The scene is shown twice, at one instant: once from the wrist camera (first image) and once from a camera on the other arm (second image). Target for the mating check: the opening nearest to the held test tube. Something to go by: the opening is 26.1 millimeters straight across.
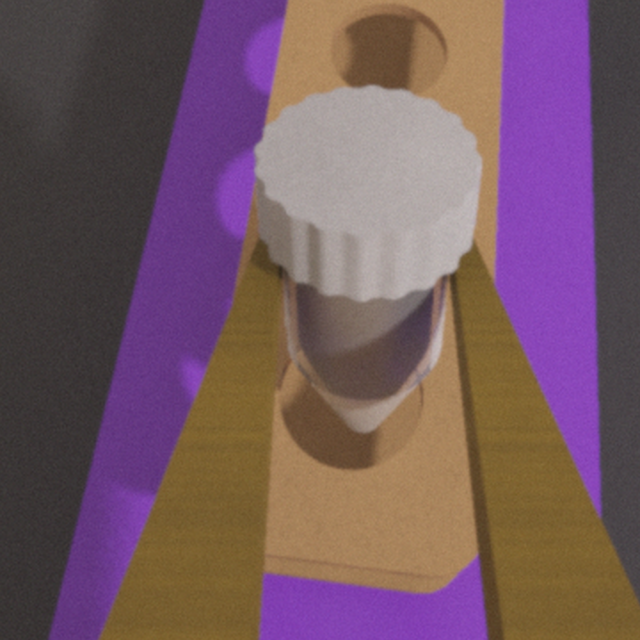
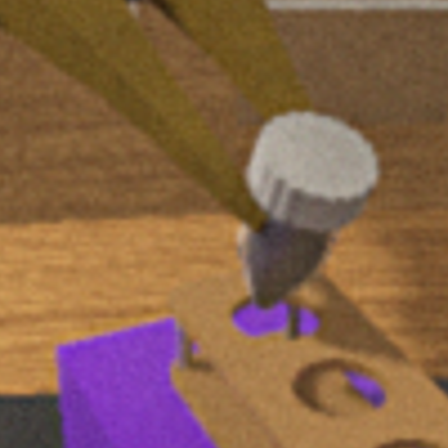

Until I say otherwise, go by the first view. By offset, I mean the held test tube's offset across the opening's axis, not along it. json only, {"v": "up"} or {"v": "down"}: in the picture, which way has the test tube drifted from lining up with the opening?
{"v": "down"}

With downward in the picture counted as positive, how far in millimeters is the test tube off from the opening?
+4.6 mm

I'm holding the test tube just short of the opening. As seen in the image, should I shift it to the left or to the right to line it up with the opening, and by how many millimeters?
To the left, 2.0 mm

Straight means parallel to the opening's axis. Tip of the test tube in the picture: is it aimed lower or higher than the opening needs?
lower

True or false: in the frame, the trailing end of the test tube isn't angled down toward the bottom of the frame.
True

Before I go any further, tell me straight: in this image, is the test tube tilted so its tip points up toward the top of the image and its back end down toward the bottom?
No
